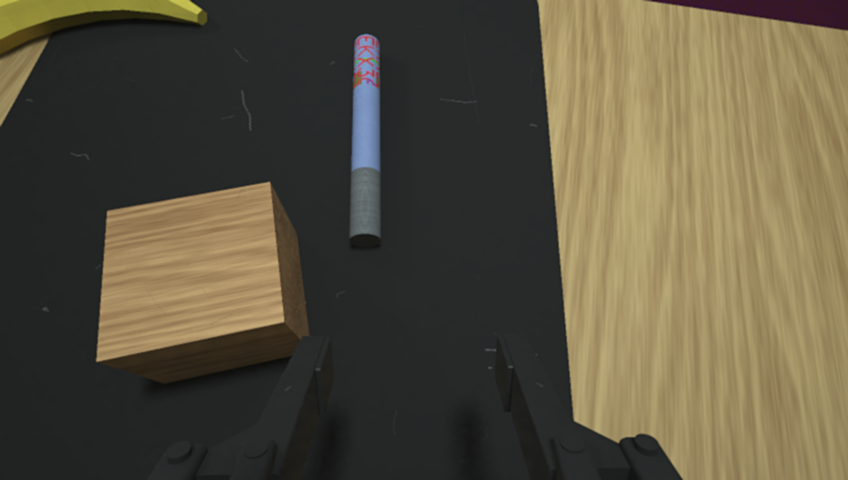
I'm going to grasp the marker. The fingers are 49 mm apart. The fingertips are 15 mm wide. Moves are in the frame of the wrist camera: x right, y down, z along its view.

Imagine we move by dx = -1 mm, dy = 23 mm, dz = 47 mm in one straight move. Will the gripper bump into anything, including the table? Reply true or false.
false
